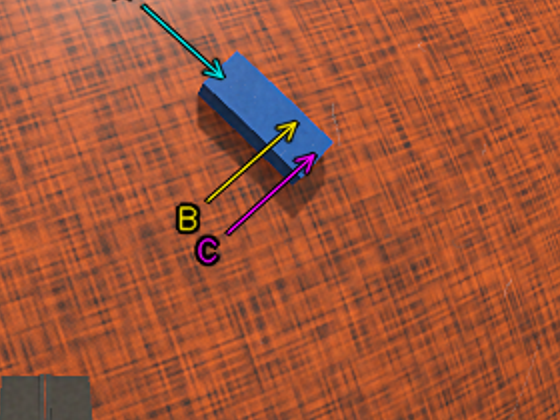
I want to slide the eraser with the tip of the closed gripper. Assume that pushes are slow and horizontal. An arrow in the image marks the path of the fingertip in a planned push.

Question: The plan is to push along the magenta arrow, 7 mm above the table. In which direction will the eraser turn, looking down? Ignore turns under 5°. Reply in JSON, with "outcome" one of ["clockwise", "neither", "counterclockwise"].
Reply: {"outcome": "counterclockwise"}
